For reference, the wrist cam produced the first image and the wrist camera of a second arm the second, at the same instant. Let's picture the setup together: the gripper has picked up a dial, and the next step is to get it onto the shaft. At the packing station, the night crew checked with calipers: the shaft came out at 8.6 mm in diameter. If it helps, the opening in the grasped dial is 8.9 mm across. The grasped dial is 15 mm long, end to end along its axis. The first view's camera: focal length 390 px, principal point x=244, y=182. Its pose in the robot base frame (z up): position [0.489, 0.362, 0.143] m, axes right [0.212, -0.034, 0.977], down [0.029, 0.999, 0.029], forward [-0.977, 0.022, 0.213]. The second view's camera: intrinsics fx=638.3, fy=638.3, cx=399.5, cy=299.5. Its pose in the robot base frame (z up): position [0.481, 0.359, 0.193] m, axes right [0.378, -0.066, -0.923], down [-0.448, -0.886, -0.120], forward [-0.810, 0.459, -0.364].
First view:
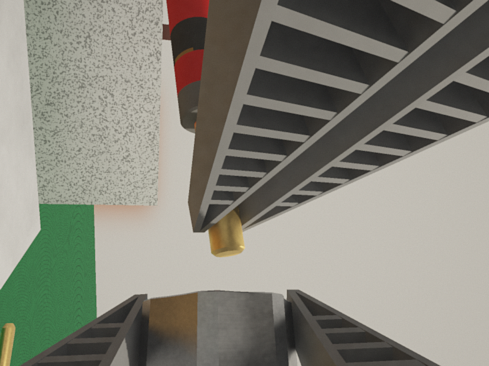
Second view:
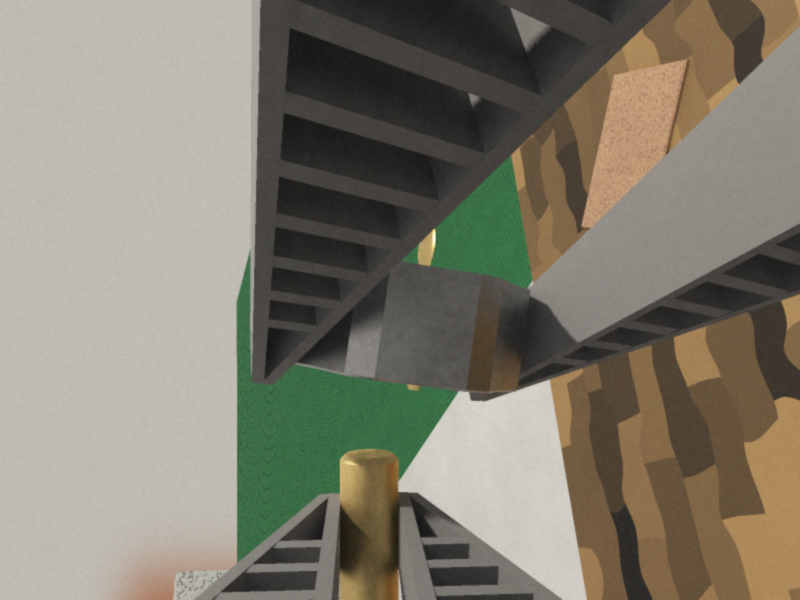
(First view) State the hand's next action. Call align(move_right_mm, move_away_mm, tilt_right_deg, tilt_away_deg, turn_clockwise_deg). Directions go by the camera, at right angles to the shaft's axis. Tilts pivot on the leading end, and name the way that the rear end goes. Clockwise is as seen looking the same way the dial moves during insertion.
align(4.3, 0.8, 7, 4, 0)
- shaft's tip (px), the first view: x=228, y=253
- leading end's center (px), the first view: x=217, y=303
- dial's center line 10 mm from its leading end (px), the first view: x=217, y=349
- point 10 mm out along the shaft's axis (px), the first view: x=234, y=294
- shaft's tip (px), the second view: x=369, y=453
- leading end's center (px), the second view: x=397, y=374
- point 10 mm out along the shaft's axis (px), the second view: x=369, y=384
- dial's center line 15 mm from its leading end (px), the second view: x=411, y=275
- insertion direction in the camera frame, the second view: [0.00, 1.00, -0.04]
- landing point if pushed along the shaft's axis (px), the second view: x=397, y=451
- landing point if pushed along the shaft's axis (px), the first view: x=211, y=255
